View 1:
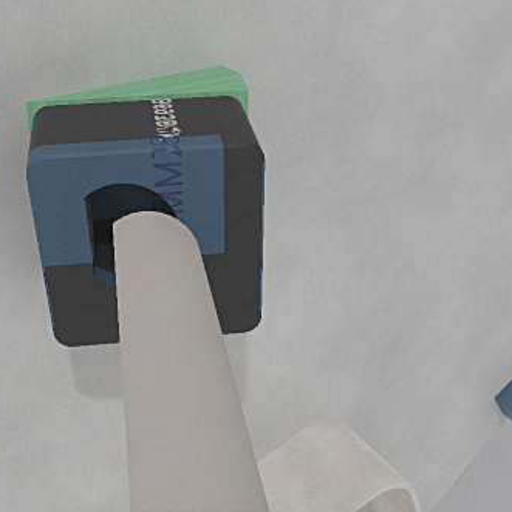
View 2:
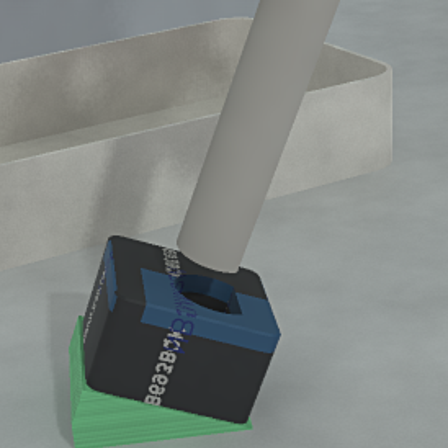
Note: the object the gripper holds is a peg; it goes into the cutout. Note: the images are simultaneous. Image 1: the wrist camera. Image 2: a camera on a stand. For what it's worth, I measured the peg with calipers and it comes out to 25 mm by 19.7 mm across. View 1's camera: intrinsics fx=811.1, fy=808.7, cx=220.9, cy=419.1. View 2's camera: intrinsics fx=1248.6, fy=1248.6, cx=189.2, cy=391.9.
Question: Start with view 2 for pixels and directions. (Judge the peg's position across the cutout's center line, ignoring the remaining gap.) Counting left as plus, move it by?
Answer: -4.9 mm
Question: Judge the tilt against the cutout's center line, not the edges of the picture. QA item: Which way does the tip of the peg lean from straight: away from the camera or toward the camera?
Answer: The tip leans 4° away from the camera.
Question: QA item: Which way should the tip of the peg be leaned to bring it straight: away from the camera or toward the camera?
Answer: The tip should be leaned 4° toward the camera.
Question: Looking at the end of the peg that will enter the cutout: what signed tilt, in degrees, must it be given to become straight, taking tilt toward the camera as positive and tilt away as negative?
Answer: 4°
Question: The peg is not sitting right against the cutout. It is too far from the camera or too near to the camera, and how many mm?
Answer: Too near to the camera, by 1.3 mm.
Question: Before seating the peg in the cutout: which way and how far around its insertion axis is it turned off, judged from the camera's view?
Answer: counterclockwise 2°
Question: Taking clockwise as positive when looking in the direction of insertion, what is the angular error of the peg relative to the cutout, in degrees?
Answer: -2°
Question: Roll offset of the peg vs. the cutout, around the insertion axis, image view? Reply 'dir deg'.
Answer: ccw 2
